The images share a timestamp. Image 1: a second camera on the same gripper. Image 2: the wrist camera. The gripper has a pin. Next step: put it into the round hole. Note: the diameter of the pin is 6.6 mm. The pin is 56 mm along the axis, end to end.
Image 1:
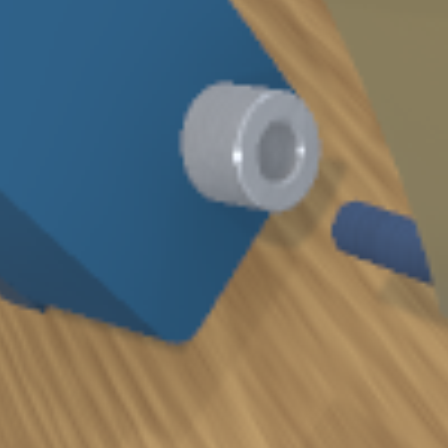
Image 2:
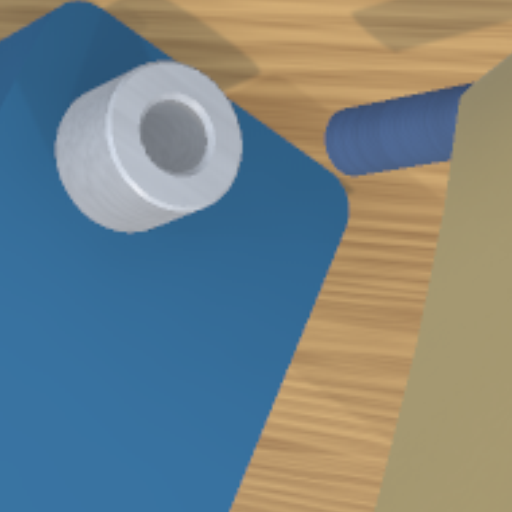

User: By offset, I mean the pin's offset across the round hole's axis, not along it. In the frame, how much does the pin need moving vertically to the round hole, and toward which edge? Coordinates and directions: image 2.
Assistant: 7.3 mm, toward the top edge
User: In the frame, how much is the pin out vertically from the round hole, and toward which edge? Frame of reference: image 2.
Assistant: 7.3 mm, toward the bottom edge
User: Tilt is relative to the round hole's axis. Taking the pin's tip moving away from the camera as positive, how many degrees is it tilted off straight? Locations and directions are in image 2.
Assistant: -2°
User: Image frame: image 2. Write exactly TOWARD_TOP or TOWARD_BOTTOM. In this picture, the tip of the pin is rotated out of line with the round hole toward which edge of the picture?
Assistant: TOWARD_TOP
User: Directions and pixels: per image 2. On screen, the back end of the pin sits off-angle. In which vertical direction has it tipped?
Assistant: Down
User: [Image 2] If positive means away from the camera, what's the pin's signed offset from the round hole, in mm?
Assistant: +5.3 mm
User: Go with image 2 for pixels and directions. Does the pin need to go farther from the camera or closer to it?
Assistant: Closer to the camera, by 5.3 mm.
